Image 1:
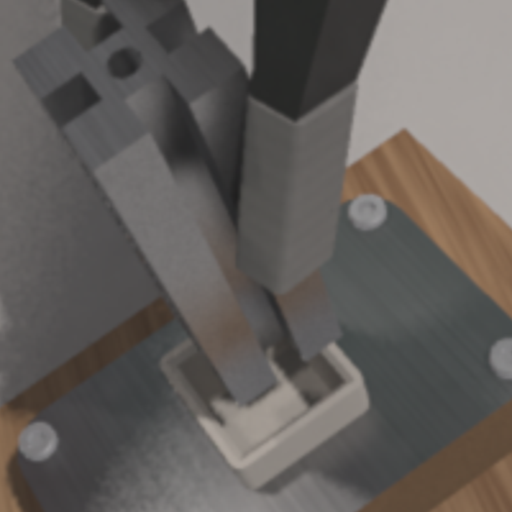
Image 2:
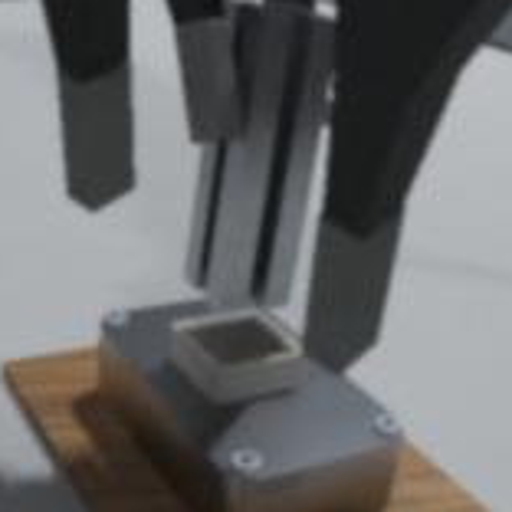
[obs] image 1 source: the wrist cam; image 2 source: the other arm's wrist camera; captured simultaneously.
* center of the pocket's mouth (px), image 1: (258, 370)
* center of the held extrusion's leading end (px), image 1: (257, 326)
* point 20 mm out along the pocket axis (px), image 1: (232, 315)
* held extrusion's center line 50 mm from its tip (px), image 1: (176, 167)
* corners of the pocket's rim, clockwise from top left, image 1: (174, 363), (273, 294), (345, 378), (241, 452)
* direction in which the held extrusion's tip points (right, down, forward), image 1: [0.28, 0.46, 0.84]
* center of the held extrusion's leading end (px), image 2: (235, 292)
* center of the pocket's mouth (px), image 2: (238, 337)
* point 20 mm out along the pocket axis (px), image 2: (245, 266)
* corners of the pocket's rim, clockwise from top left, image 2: (183, 325), (253, 313), (295, 349), (221, 363)
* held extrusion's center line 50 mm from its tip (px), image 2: (266, 101)
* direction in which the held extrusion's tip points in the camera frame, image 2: [-0.12, 0.88, 0.45]
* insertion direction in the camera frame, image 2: [-0.06, 0.90, 0.44]
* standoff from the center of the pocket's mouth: 11.6 mm
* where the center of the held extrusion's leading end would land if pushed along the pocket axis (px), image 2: (231, 332)
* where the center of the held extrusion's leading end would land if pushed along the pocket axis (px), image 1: (270, 358)
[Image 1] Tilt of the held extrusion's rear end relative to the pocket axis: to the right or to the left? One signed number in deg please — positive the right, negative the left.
-2
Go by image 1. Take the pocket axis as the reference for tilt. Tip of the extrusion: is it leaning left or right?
Right.
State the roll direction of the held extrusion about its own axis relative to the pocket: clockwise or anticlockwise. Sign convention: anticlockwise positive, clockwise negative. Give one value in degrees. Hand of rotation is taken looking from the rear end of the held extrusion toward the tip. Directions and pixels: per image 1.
-1
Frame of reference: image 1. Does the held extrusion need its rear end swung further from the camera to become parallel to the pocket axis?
yes
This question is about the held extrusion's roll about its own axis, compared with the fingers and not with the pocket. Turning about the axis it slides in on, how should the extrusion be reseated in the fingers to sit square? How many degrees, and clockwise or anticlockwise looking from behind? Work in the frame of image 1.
16 degrees anticlockwise
